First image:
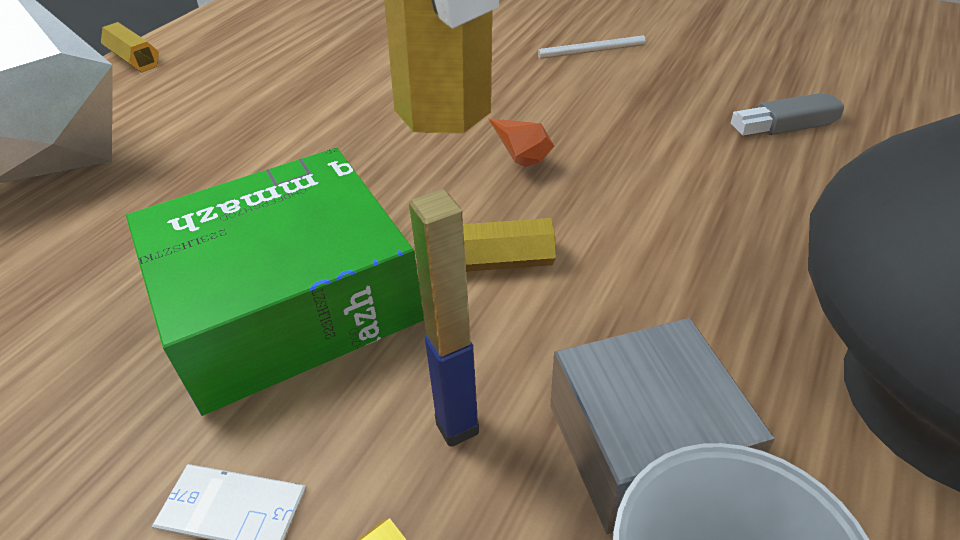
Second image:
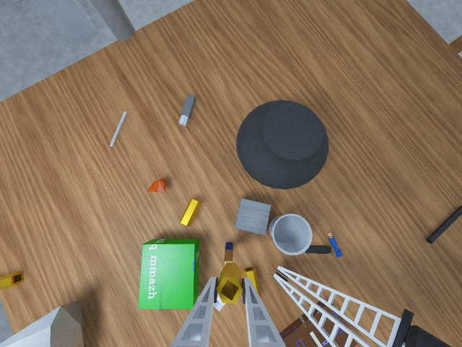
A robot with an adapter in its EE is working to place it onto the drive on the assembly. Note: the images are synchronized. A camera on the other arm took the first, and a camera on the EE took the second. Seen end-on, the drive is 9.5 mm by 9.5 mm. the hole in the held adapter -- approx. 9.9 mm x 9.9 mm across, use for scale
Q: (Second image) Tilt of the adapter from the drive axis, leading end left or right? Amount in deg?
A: Right, 1 degree

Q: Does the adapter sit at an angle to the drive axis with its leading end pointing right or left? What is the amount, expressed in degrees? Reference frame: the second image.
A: Right, 1 degree

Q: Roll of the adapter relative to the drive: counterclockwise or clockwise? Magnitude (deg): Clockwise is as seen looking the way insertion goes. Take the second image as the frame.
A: Clockwise, 31 degrees

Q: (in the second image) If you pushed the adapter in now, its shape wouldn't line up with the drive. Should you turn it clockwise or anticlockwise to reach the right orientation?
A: Turn it anticlockwise.

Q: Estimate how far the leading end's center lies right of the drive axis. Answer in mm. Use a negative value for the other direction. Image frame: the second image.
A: 3

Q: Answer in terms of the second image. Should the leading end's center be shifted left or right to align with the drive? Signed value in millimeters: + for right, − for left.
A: -3

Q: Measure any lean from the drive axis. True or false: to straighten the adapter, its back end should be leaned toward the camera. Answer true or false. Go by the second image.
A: false

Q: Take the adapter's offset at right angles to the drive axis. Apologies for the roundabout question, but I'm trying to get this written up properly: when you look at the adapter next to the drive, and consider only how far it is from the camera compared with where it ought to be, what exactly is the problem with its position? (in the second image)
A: It's too close to the camera

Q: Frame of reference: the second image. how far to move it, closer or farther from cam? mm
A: farther, 2 mm
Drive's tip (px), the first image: (434, 203)
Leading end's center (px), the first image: (442, 112)
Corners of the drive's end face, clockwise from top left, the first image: (411, 199), (443, 188), (458, 207), (426, 219)
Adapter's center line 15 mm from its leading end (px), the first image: (439, 38)
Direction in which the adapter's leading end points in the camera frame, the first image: [0.00, 0.75, 0.66]
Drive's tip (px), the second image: (228, 265)
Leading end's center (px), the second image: (231, 272)
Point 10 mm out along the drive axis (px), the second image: (227, 269)
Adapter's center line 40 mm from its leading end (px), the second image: (229, 290)
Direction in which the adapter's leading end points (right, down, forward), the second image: [0.03, 0.21, 0.98]
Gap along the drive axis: 24 mm
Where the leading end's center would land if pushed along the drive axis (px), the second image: (231, 263)
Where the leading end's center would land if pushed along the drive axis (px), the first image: (450, 208)
